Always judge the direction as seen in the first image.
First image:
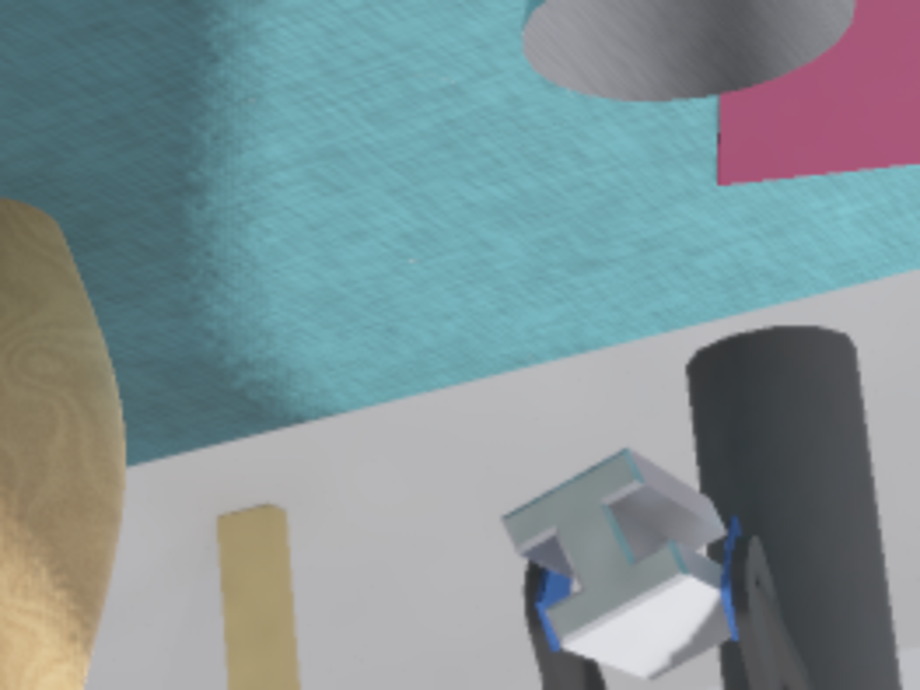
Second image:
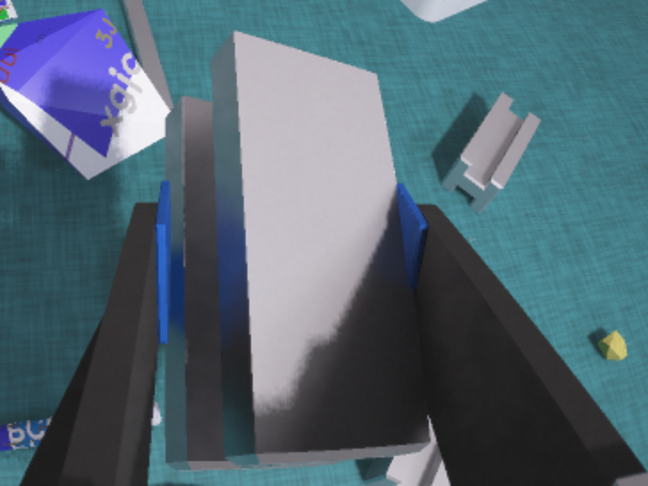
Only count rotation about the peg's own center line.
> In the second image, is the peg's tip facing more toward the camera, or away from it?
Away

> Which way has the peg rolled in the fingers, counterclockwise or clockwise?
Counterclockwise

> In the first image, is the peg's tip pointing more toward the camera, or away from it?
Toward
